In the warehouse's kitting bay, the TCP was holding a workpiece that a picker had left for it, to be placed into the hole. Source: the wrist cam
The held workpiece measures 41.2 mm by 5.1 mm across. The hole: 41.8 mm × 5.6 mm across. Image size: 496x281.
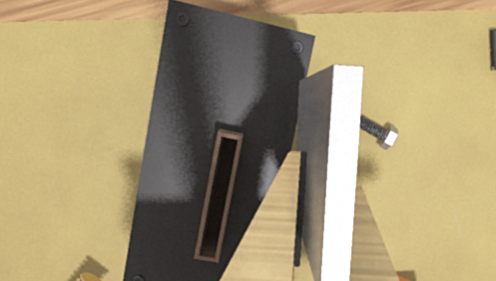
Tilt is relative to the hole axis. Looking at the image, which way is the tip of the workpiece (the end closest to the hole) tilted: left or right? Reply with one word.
right
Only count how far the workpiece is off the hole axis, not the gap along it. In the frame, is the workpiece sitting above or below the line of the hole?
Above
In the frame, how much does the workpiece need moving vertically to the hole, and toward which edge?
18.0 mm, toward the bottom edge
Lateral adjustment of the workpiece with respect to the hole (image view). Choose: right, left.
Left
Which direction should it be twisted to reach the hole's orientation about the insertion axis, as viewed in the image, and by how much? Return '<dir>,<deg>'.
clockwise,10
